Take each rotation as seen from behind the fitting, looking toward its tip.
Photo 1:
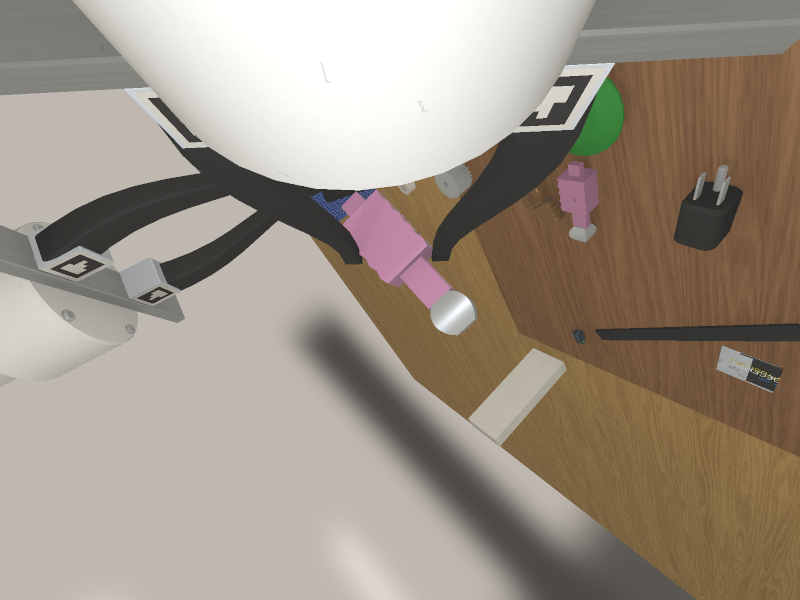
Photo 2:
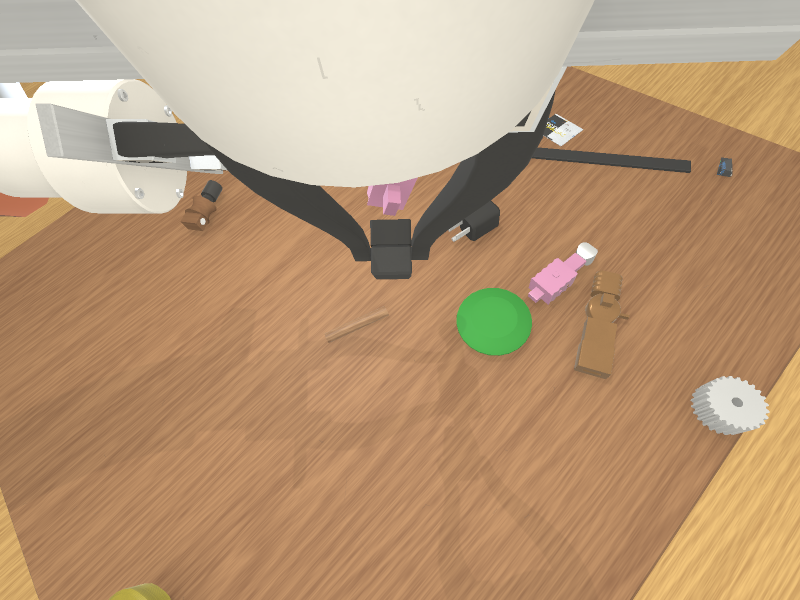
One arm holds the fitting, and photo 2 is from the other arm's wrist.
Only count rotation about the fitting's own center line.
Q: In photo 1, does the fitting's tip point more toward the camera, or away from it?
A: Away
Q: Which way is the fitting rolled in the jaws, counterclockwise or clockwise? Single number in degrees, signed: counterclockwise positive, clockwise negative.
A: 18
